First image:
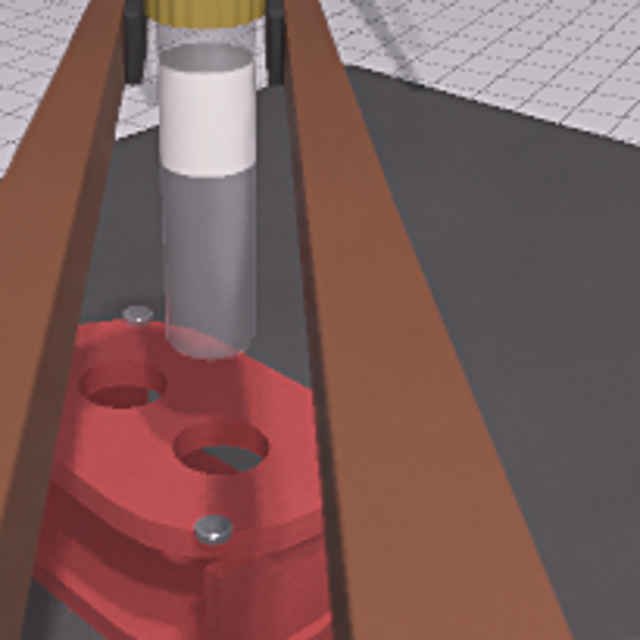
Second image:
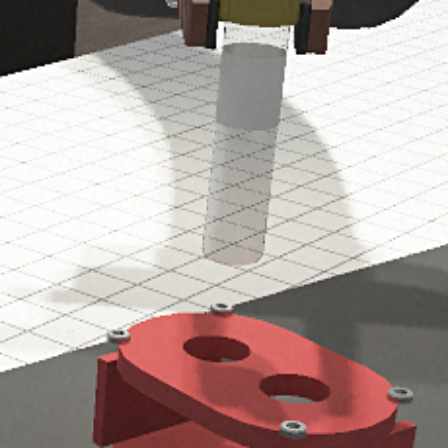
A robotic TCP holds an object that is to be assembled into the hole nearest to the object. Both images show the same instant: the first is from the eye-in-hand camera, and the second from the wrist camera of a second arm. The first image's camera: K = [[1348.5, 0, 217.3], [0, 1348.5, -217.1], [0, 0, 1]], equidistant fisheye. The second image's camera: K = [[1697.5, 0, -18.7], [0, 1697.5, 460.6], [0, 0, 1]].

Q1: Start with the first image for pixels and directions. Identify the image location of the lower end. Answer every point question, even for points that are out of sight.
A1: x=211, y=339
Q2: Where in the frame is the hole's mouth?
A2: x=221, y=446
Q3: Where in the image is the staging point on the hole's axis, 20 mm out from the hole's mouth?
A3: x=220, y=329
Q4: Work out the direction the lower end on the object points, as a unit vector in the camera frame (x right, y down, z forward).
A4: [0.01, 0.99, 0.13]
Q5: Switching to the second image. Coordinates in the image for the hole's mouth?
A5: x=216, y=348
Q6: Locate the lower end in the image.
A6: x=231, y=255
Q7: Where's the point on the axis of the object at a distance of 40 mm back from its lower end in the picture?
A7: x=254, y=53
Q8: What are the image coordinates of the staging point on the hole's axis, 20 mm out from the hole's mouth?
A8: x=226, y=255
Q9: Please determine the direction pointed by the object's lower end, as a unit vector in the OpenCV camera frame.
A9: [-0.04, 0.89, 0.46]
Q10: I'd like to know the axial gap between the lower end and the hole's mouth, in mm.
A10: 19 mm
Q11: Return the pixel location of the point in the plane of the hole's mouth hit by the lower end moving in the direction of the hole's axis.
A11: x=222, y=346
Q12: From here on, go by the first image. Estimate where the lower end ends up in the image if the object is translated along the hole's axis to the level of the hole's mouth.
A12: x=212, y=453
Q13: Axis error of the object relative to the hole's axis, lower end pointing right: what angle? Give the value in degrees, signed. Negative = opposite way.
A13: 0
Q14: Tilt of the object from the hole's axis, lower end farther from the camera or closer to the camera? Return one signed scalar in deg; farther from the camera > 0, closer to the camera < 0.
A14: 0
